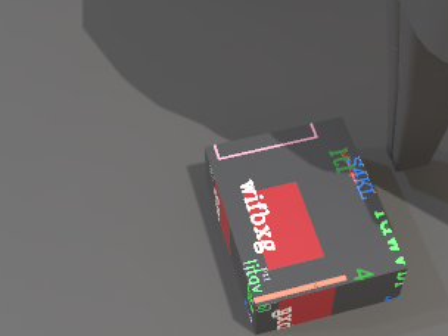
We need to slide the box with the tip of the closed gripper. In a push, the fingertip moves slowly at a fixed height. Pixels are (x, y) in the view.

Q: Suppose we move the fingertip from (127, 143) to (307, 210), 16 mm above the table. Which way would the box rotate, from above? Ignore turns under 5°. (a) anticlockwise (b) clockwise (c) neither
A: b
